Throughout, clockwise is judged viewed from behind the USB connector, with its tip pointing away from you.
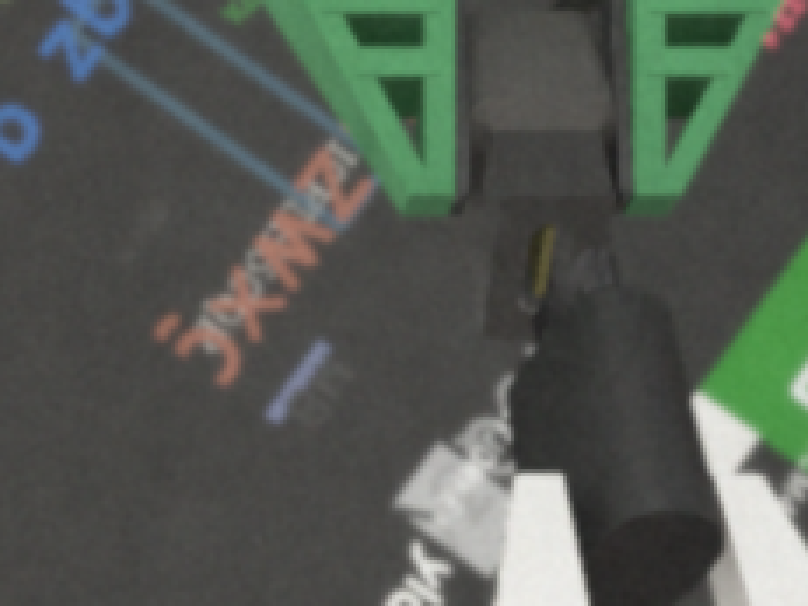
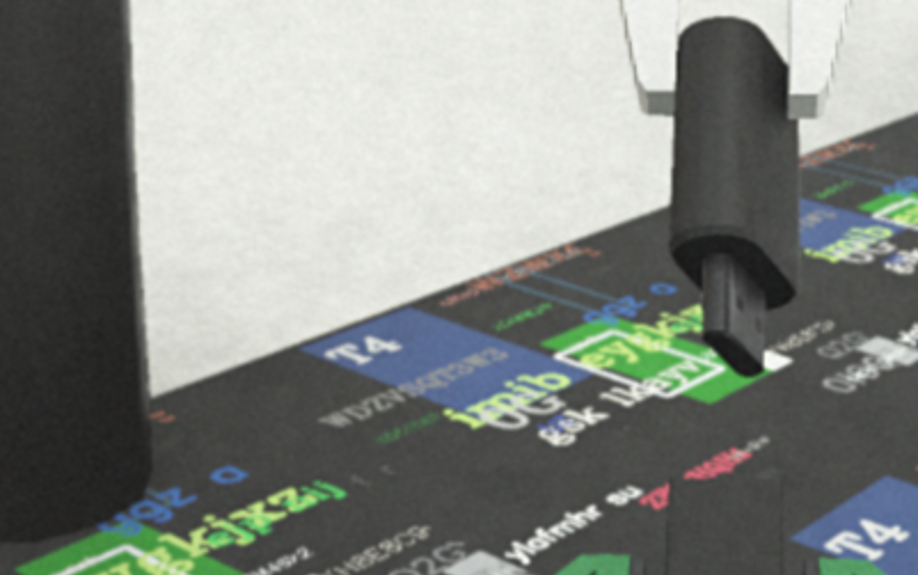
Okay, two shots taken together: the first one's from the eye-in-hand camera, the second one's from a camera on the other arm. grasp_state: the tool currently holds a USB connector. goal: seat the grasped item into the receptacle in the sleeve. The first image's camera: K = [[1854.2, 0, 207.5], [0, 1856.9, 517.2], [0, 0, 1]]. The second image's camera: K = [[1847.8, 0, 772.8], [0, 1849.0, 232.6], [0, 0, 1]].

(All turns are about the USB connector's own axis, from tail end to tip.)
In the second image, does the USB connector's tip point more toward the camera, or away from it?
Toward

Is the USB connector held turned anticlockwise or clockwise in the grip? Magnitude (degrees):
24° clockwise
